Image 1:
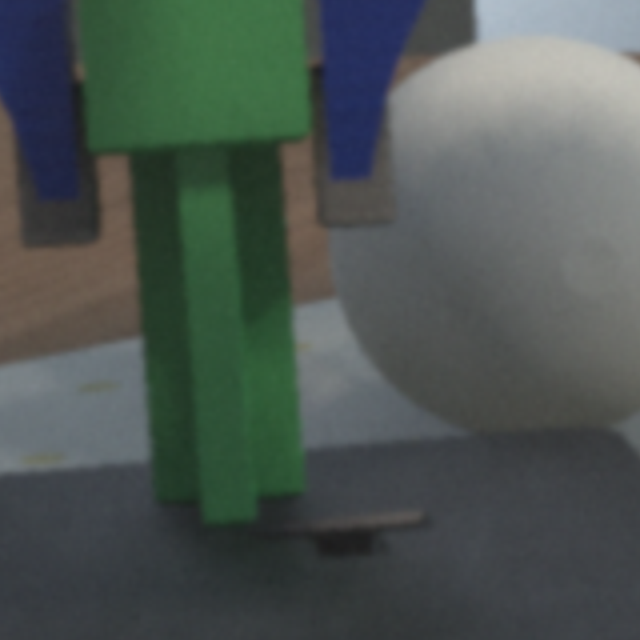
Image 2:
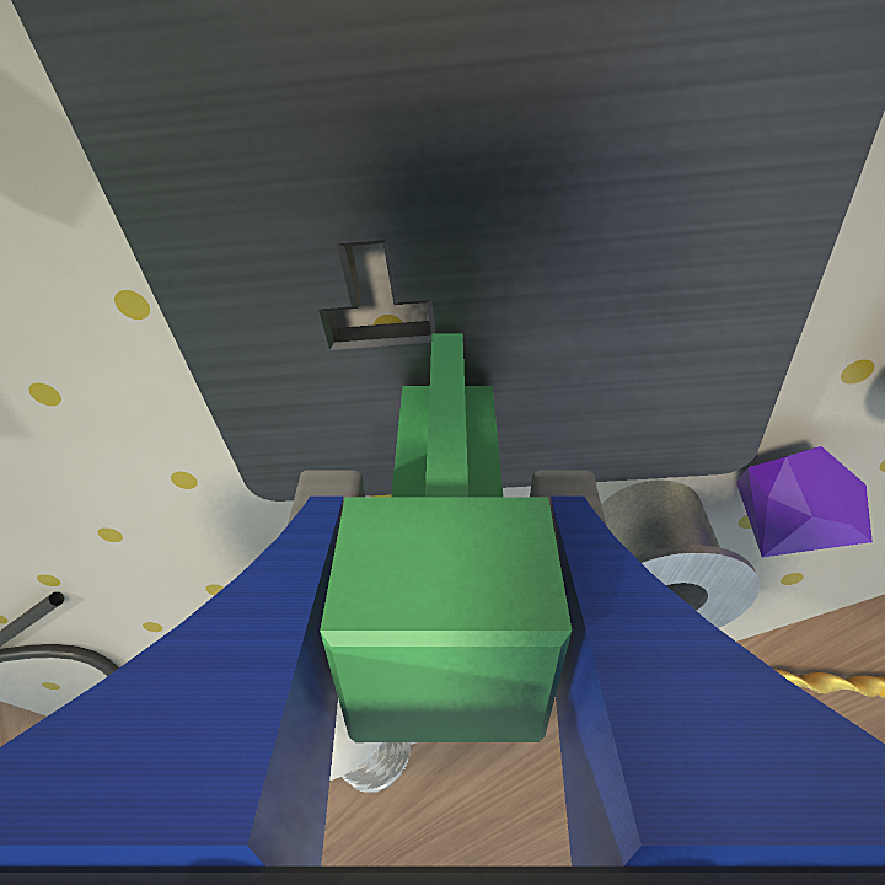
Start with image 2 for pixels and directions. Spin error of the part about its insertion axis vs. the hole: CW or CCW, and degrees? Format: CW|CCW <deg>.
CW 5.2
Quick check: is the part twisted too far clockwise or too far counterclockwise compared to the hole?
clockwise
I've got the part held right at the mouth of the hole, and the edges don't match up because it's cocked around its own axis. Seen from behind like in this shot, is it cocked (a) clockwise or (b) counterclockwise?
a
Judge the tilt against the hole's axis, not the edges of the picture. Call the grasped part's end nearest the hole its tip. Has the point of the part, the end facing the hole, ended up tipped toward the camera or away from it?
Away from it
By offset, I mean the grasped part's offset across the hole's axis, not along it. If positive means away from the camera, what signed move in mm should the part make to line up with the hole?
-13.1 mm
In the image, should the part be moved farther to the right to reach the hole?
No
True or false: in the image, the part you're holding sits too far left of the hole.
False
